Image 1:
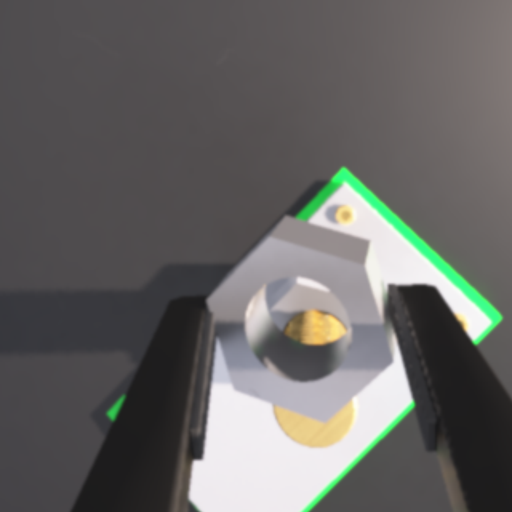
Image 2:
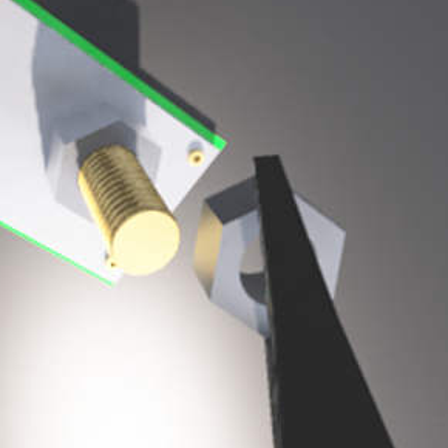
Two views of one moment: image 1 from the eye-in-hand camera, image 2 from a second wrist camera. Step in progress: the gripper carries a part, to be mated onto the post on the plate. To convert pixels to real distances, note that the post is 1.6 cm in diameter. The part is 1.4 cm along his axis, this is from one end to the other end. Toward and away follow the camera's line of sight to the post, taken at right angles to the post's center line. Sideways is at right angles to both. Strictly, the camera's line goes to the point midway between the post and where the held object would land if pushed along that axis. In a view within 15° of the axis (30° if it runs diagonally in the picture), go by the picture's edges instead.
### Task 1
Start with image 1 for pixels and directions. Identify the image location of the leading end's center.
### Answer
(310, 297)
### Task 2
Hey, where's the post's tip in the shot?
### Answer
(314, 406)
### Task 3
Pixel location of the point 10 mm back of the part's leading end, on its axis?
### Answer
(301, 320)
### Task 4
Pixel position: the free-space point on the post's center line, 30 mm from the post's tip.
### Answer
(312, 503)
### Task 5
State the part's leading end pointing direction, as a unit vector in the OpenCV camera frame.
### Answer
[0.25, -0.07, 0.96]
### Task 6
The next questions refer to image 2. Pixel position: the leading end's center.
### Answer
(254, 236)
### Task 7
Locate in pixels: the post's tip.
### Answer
(146, 243)
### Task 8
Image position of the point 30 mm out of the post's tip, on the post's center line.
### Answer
(197, 337)
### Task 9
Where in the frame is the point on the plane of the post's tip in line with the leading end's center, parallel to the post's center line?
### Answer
(240, 218)
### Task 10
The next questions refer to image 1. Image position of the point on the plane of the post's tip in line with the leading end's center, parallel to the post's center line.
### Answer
(311, 286)
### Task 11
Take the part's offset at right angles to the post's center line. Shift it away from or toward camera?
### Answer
Away
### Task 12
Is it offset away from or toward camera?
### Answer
Toward
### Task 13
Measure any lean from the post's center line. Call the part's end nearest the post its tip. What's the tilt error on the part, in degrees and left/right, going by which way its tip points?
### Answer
8° right
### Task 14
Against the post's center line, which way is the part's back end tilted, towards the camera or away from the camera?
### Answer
away
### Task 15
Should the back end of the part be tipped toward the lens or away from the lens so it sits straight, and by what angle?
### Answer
Toward the lens, 5°
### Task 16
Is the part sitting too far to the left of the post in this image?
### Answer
Yes
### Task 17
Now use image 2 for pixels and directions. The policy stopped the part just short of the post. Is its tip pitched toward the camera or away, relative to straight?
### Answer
Its tip is pitched away from the camera.
